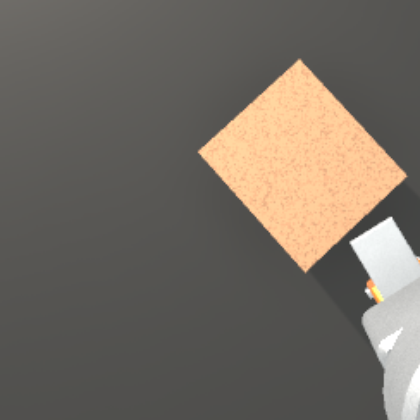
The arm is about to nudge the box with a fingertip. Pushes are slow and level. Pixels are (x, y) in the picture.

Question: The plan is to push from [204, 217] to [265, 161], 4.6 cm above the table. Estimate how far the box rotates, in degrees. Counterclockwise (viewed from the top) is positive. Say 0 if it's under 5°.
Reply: -11
